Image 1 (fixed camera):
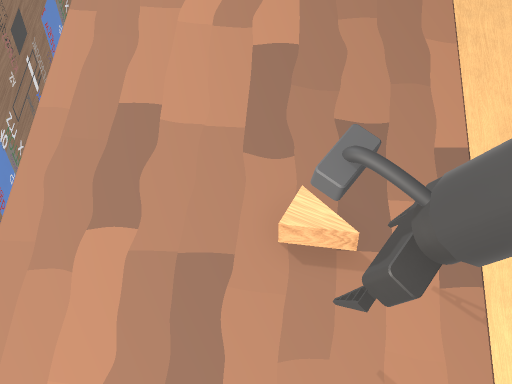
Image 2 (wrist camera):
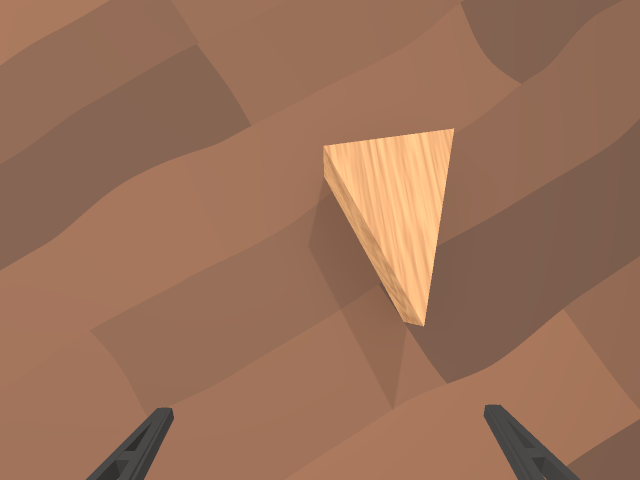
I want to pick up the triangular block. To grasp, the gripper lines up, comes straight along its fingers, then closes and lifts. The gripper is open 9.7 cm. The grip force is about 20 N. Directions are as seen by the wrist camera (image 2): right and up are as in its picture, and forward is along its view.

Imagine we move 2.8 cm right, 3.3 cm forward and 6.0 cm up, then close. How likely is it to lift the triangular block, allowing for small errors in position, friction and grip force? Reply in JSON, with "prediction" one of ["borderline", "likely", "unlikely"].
{"prediction": "likely"}

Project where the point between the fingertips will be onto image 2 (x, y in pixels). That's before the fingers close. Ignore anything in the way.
(394, 224)

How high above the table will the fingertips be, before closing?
2.8 cm

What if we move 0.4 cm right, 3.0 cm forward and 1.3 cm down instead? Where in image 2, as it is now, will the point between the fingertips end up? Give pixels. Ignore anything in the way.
(336, 407)

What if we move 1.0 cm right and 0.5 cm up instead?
(361, 395)

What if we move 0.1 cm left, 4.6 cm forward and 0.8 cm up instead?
(322, 342)

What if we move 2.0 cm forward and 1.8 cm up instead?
(326, 336)

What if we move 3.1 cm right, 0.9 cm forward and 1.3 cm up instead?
(419, 360)

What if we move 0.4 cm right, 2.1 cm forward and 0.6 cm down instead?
(337, 400)

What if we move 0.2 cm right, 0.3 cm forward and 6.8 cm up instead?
(332, 196)
